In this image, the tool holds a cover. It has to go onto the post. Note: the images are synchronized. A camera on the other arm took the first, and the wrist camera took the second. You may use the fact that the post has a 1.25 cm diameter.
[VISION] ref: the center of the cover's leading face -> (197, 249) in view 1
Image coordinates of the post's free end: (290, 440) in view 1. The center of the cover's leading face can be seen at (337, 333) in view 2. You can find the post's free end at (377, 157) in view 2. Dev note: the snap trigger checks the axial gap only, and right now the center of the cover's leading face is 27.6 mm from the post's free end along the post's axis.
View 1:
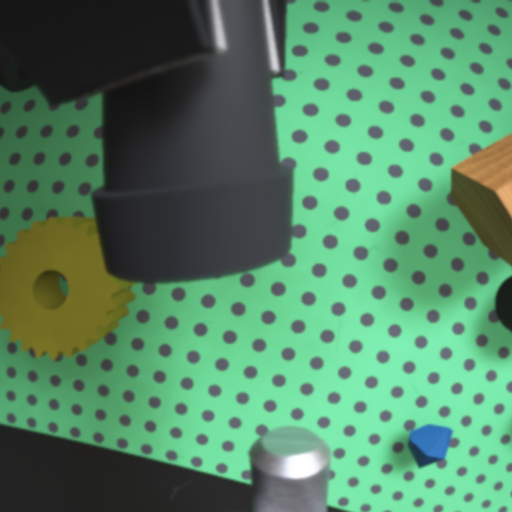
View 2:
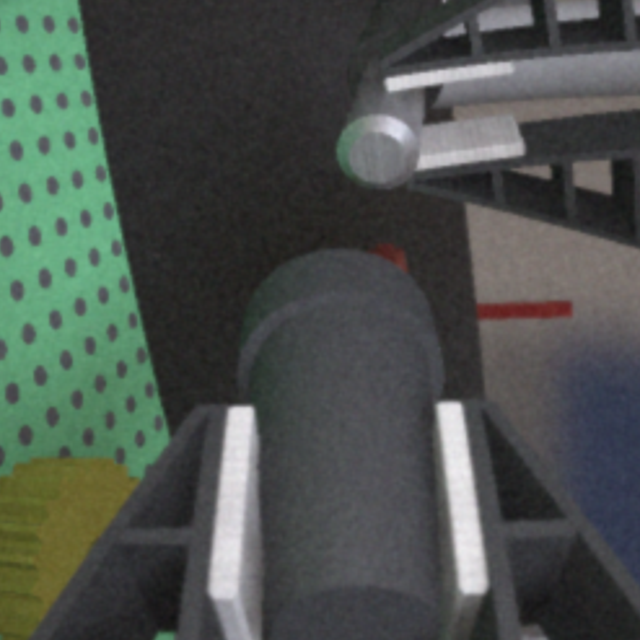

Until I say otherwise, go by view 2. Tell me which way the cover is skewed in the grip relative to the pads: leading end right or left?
left
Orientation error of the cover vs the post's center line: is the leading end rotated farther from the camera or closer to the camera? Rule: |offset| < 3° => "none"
farther
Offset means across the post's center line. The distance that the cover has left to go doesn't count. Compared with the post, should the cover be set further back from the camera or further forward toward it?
Further forward
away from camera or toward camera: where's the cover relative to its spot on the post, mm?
away from camera, 13.1 mm
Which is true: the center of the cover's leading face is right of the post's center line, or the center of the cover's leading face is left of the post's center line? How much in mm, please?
0.2 mm left
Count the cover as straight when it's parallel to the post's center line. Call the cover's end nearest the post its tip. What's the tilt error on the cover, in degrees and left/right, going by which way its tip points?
8° left
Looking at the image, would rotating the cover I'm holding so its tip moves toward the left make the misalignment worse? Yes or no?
Yes
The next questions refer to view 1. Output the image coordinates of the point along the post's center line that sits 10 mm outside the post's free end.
(290, 380)
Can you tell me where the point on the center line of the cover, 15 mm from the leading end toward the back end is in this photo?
(189, 141)
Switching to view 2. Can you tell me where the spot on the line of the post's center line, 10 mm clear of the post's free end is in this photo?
(371, 184)
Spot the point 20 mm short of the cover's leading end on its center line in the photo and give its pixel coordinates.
(343, 434)
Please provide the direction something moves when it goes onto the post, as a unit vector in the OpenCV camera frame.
[0.12, -0.70, 0.71]
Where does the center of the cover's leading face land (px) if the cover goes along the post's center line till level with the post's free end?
(359, 231)
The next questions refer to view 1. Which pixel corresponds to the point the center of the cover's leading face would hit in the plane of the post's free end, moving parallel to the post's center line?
(214, 423)
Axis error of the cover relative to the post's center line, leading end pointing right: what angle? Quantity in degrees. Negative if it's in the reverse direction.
0
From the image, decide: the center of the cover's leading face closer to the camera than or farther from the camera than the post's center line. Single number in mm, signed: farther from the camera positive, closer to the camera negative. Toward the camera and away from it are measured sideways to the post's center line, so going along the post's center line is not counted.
6.5
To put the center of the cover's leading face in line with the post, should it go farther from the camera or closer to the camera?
closer
